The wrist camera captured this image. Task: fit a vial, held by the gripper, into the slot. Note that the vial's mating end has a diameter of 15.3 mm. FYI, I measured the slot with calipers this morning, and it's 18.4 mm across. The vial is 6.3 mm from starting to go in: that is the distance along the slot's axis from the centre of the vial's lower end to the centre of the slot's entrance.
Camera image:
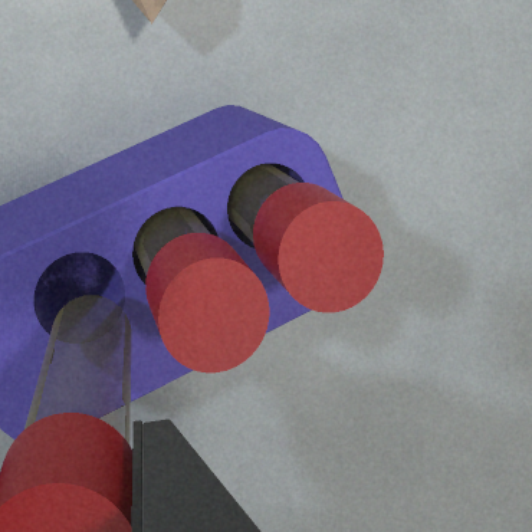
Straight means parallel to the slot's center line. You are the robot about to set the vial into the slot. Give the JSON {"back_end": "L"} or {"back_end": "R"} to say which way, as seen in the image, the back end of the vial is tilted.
{"back_end": "L"}

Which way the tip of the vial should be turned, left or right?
It should be turned to the left.

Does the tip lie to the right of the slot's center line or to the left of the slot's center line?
Right

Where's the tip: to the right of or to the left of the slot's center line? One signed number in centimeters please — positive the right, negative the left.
0.13

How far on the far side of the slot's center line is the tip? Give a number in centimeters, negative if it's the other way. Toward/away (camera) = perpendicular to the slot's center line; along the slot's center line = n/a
0.44

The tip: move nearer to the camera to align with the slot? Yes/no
Yes
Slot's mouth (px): (79, 297)
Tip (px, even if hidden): (92, 332)
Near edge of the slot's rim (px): (73, 252)
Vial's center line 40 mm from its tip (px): (71, 477)
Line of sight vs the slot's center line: 22°
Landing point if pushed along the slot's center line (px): (89, 318)
